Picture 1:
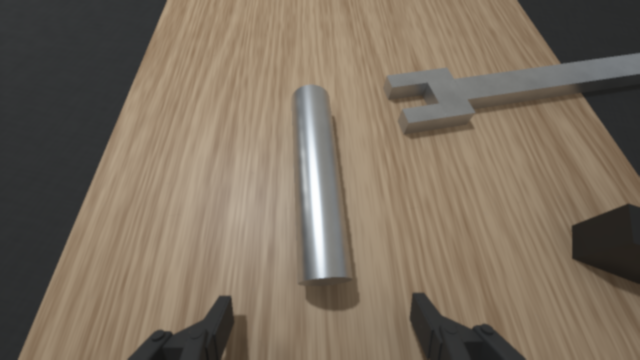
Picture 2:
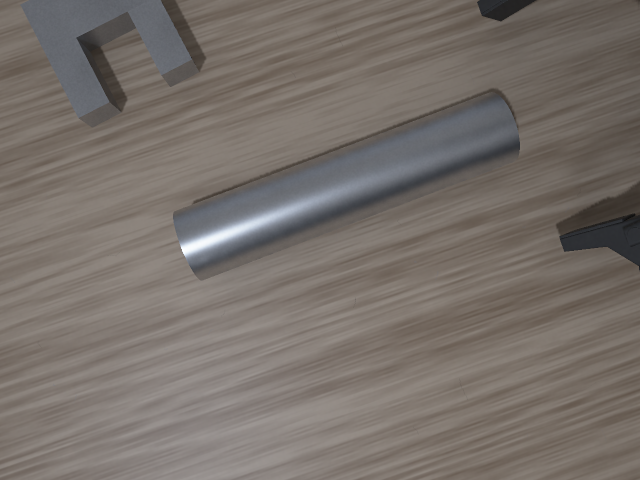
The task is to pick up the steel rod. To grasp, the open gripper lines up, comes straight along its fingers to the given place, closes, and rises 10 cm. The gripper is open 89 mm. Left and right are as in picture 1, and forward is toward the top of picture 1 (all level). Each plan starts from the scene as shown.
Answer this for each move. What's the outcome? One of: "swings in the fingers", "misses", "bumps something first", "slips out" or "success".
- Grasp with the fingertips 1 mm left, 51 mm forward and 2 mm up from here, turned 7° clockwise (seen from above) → swings in the fingers
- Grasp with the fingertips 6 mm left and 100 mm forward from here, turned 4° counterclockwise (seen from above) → success
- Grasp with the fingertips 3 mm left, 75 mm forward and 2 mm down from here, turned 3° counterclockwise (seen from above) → success
